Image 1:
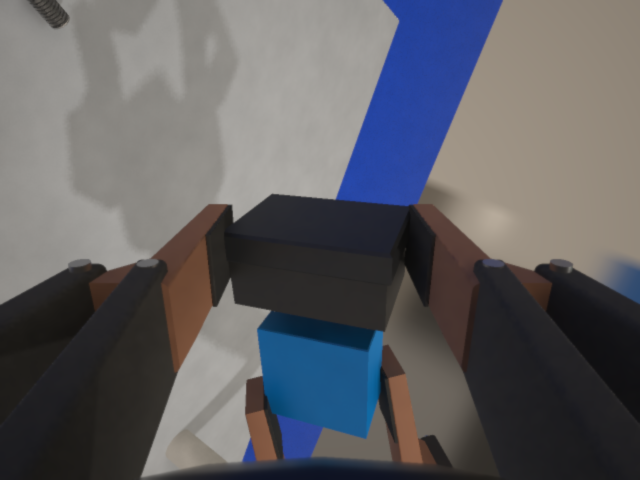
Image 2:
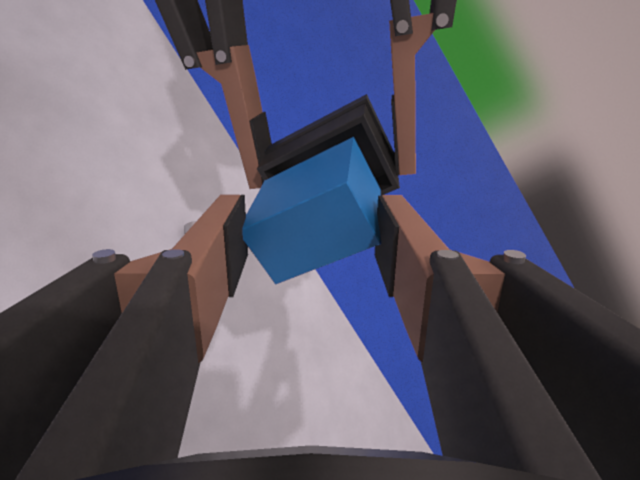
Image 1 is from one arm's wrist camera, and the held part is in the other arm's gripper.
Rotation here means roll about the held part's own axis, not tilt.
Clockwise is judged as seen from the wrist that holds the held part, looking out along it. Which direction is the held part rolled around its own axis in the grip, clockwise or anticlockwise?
Anticlockwise
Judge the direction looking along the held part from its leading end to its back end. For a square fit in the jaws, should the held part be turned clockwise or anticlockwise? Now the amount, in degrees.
Anticlockwise, 30°
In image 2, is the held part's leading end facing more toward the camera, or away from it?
Away
